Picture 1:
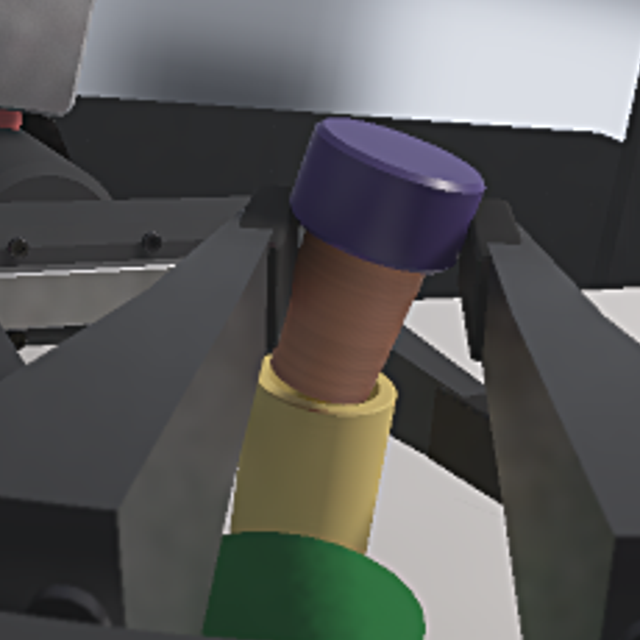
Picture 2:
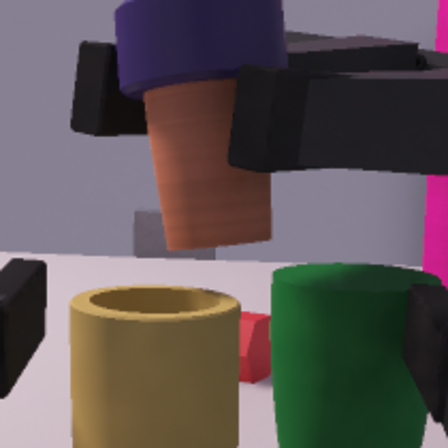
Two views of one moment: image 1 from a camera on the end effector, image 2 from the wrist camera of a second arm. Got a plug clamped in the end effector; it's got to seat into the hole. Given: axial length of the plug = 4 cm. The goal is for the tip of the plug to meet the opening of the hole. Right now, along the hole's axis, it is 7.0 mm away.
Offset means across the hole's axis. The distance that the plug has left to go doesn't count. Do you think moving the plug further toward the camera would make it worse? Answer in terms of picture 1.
Yes

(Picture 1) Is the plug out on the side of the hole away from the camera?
No

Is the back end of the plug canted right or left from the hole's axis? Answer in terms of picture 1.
Right

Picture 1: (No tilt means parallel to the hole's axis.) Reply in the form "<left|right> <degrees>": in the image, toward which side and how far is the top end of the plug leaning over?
right 9

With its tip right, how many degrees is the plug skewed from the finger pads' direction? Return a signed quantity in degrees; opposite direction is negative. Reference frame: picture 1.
-16
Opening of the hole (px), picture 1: [324, 380]
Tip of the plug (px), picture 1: [320, 377]
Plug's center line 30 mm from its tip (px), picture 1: [381, 207]
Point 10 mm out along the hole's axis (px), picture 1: [333, 327]
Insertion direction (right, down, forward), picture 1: [-0.20, 0.97, 0.15]
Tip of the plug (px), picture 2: [220, 244]
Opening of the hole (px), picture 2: [155, 299]
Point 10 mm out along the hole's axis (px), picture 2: [155, 233]
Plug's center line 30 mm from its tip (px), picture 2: [202, 59]
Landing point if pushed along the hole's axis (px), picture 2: [219, 287]
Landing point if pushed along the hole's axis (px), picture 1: [313, 415]

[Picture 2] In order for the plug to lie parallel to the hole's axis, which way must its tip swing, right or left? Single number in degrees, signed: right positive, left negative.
-7

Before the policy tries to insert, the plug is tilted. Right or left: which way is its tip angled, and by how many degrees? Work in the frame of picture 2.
Right, 7 degrees

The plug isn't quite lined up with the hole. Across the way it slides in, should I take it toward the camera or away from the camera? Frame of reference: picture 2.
toward

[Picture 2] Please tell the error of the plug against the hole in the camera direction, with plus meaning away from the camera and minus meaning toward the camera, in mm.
+11.2 mm
